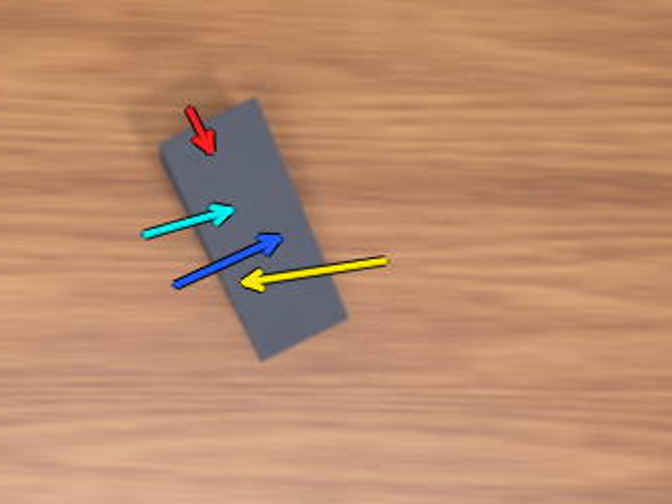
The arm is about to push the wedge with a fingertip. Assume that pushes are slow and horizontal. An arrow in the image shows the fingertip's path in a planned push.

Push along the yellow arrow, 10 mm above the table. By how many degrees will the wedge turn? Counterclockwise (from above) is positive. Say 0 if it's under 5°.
-39
